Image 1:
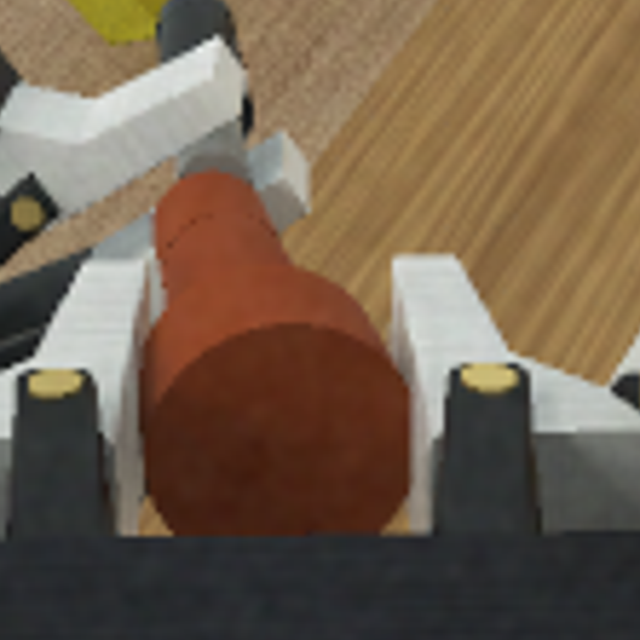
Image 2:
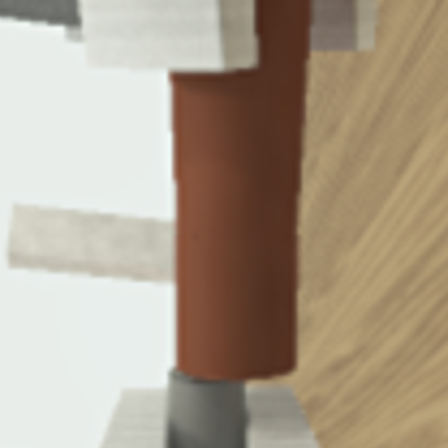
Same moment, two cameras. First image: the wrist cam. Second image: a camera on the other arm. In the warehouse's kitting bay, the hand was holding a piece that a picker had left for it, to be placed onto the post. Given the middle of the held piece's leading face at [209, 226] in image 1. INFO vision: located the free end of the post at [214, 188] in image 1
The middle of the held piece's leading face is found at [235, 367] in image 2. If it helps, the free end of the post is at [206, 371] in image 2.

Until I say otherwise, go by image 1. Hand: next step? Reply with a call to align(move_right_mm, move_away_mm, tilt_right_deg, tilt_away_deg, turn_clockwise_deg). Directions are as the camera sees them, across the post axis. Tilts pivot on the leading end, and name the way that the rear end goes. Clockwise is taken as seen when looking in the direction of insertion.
align(1.2, -4.8, -4, 1, 0)
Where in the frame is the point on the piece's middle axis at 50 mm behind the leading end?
[263, 389]
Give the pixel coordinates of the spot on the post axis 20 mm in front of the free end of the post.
[221, 242]
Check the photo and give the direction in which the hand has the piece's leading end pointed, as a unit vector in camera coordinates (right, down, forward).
[-0.13, -0.29, 0.95]
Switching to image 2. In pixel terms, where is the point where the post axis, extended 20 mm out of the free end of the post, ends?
[205, 223]
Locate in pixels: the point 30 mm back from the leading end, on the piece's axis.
[237, 133]
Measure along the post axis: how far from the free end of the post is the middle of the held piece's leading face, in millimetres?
1.5 mm
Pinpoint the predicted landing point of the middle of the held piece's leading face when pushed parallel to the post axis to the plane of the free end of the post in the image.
[235, 379]
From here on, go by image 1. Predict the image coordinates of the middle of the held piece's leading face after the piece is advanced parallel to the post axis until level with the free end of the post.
[209, 222]
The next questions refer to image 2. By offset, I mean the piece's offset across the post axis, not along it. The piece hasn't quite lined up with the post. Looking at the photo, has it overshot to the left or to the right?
It has overshot to the right.
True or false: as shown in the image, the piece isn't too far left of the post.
True
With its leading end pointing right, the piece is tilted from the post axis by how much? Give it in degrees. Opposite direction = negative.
-1
